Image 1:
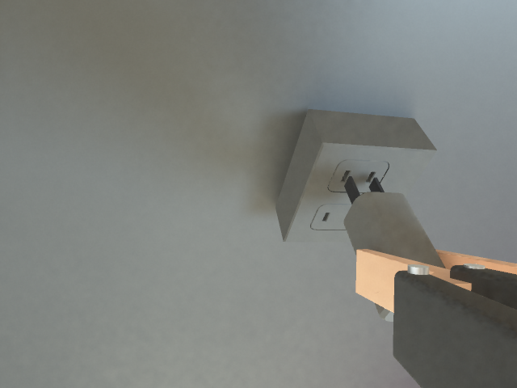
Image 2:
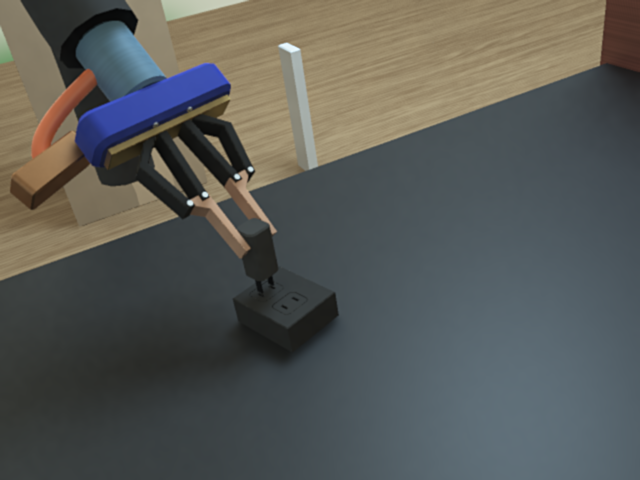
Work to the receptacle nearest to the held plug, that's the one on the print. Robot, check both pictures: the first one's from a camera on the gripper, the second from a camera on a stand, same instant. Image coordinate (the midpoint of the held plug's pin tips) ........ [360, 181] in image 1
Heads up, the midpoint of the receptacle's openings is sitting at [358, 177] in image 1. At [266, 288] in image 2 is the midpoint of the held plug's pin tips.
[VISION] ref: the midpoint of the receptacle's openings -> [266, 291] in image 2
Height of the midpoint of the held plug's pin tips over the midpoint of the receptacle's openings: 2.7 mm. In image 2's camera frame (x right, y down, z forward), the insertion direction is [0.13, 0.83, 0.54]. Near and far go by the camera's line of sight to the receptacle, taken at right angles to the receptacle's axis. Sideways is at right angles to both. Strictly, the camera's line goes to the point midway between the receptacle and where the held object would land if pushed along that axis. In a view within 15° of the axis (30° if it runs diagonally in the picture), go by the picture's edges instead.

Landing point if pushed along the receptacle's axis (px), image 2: [266, 290]
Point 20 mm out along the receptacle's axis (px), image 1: [373, 209]
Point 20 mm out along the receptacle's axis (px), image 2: [262, 272]
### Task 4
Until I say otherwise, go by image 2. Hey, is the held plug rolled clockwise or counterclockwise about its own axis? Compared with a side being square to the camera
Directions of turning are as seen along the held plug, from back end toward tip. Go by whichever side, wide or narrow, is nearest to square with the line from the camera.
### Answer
Counterclockwise
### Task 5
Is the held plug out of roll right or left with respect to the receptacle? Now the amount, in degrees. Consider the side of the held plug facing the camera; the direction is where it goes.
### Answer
0 degrees
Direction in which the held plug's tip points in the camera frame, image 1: [-0.15, -0.72, 0.68]
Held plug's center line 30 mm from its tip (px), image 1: [384, 232]
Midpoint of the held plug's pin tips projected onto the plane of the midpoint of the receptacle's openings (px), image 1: [358, 177]
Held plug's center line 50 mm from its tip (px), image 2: [255, 239]
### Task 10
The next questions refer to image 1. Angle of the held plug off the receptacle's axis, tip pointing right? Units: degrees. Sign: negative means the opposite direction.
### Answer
0
